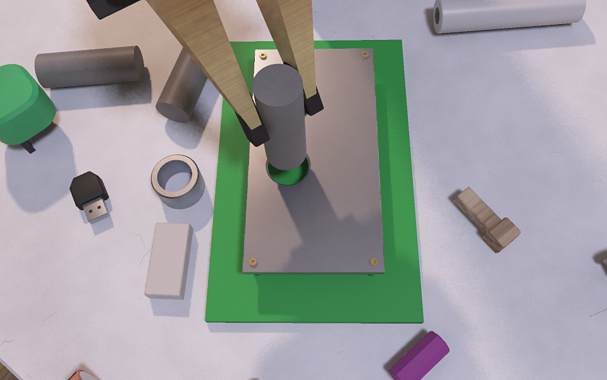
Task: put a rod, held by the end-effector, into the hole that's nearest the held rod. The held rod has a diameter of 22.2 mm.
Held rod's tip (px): x=286, y=151
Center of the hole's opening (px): x=288, y=165
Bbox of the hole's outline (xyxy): [268, 147, 308, 183]
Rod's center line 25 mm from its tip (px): x=283, y=128
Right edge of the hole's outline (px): x=308, y=162
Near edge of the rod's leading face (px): x=288, y=169
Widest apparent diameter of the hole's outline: 41 px
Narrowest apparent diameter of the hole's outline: 36 px
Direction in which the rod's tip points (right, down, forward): [0.03, 0.39, 0.92]
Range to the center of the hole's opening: 30.3 cm
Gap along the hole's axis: 13 mm
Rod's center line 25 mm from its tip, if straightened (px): x=283, y=128
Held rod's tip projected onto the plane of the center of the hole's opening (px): x=287, y=162
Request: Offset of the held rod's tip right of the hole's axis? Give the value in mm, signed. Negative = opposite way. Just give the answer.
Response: 0
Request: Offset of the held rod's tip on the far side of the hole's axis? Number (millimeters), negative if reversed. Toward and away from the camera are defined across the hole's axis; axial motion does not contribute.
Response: 2
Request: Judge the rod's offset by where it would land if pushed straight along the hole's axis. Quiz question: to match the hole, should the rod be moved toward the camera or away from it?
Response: Toward it
